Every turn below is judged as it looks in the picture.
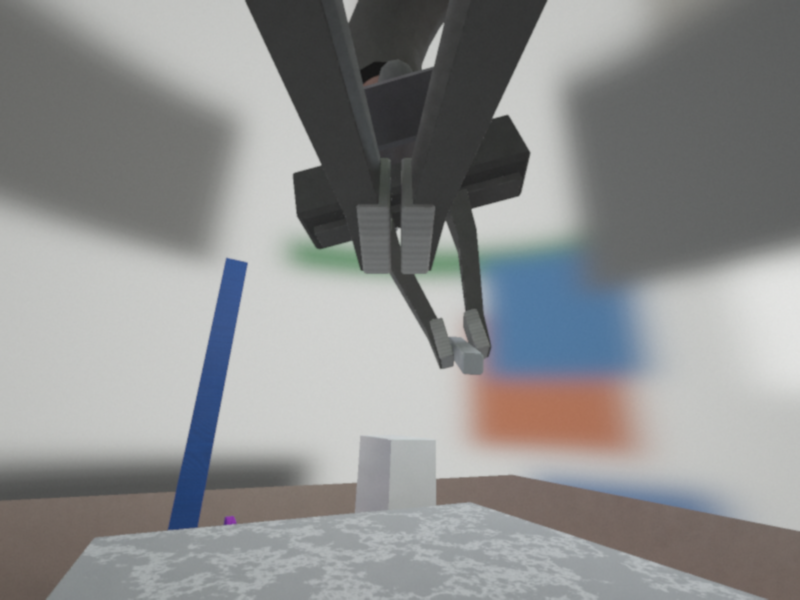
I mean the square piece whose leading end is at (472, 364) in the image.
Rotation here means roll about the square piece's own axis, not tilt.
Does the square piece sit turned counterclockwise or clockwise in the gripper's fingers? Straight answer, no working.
Clockwise
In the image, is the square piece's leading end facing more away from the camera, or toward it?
Toward
